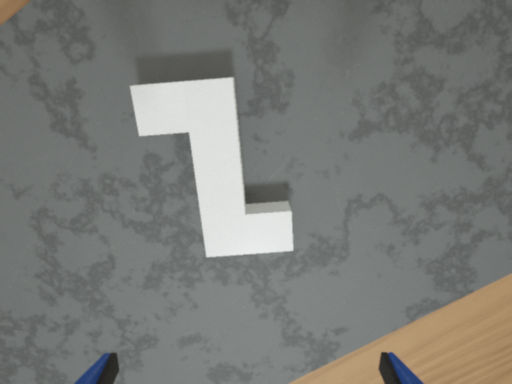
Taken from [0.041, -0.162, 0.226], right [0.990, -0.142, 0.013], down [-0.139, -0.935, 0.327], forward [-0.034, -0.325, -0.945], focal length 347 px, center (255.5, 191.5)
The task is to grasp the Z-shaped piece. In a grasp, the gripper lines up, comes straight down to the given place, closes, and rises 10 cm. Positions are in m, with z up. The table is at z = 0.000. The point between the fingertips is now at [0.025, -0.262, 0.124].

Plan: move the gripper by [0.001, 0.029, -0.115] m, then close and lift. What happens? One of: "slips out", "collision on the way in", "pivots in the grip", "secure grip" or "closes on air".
secure grip
